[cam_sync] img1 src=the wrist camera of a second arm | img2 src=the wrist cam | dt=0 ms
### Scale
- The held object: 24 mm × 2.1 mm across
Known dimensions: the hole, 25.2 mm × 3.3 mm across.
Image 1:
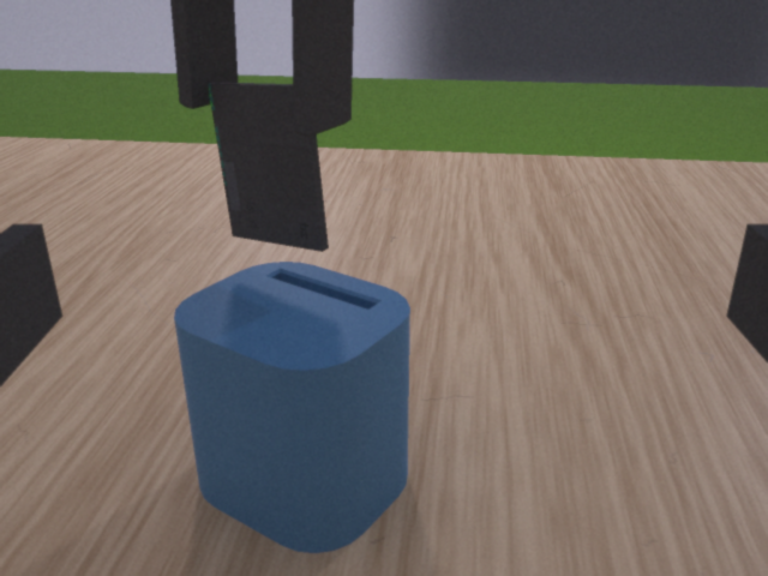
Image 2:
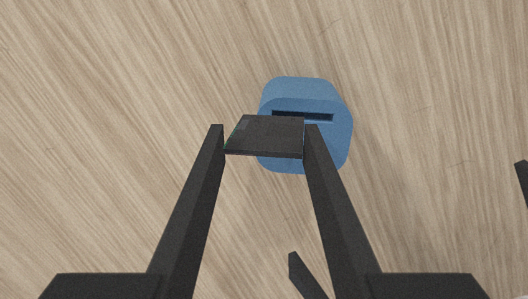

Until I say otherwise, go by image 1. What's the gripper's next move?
Tilt the held object's tail end 3 degrees right and 3 degrees closer to the camera, pivoting on its leading end. Twist it 3 degrees clockwise, as seen from its tail end. Move the held object 8 mm right and 9 mm closer to the camera. Then push it straight in.
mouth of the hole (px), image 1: (321, 287)
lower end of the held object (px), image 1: (279, 242)
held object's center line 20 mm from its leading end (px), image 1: (265, 146)
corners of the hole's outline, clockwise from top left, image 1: (269, 275), (280, 269), (377, 300), (367, 307)
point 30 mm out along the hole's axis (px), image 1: (315, 141)
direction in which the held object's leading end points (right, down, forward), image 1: [0.06, 0.91, 0.40]
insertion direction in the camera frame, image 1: [0.00, 0.90, 0.44]
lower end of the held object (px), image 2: (273, 117)
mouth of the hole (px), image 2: (302, 116)
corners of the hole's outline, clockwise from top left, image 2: (272, 110), (333, 114), (332, 122), (271, 118)
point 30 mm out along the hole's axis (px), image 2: (307, 147)
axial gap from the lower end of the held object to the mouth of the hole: 7 mm
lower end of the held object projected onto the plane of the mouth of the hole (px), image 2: (273, 112)
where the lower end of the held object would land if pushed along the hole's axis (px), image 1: (281, 271)
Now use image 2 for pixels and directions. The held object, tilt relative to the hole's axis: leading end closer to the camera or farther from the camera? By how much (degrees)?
0 degrees
